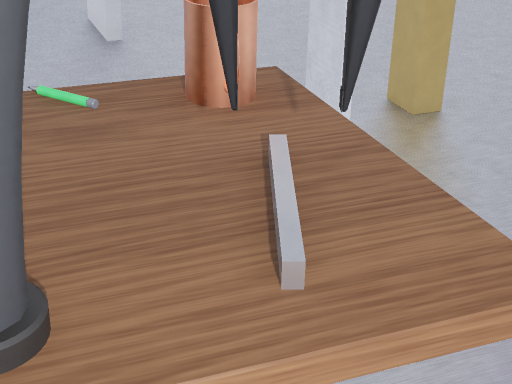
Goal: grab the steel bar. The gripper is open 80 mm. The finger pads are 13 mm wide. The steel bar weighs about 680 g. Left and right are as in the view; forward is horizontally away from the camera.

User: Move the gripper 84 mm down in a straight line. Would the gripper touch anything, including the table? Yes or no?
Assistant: No
